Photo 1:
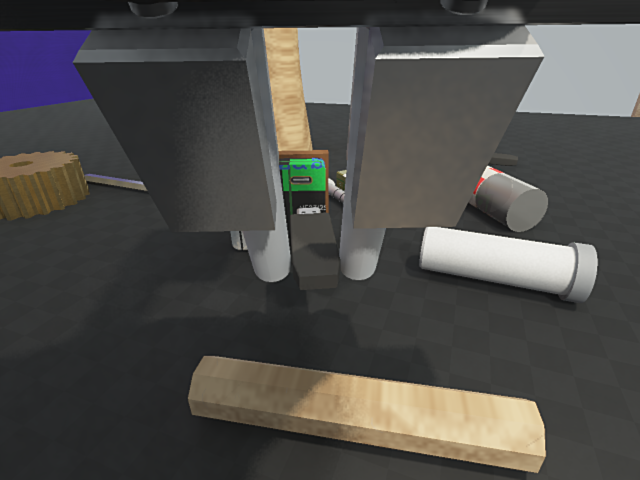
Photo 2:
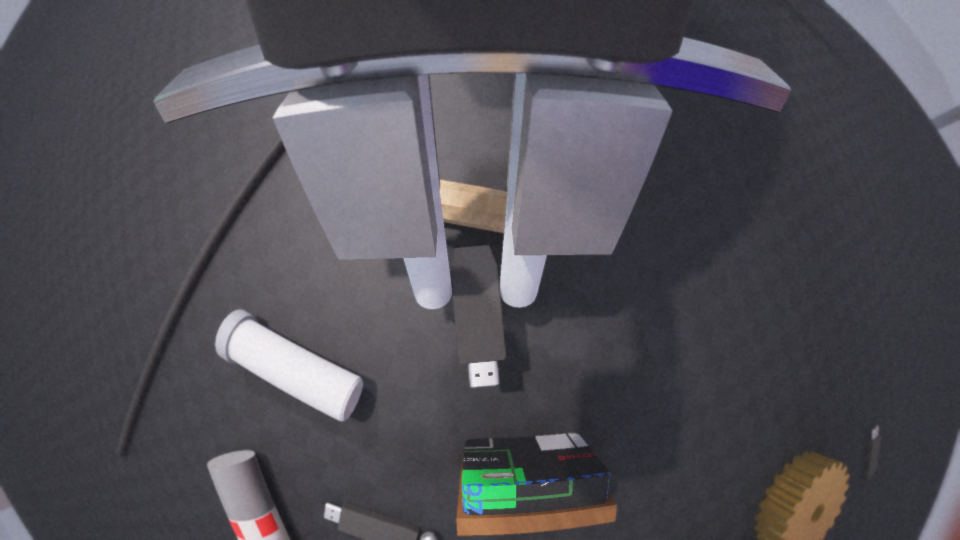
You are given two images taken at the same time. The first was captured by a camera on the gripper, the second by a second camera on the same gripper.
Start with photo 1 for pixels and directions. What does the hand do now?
Tilt the gripped piece's back end 4.4 degrees left and 4.5 degrees toward the camera, pivoting on its tip. Shift the gripped piece 3.2 mm left and 1.6 mm toward the camera. Then slide it straight in.
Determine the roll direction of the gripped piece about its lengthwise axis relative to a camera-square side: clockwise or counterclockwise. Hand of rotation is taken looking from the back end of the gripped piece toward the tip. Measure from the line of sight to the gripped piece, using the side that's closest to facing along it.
clockwise
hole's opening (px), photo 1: (301, 180)
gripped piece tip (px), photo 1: (308, 210)
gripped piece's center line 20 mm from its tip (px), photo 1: (312, 241)
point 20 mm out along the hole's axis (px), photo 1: (299, 198)
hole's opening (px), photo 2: (497, 475)
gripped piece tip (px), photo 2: (484, 385)
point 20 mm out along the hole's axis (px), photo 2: (496, 412)
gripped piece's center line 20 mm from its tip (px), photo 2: (478, 315)
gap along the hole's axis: 27.4 mm
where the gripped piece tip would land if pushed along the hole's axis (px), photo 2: (486, 473)
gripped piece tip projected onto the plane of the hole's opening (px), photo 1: (308, 184)
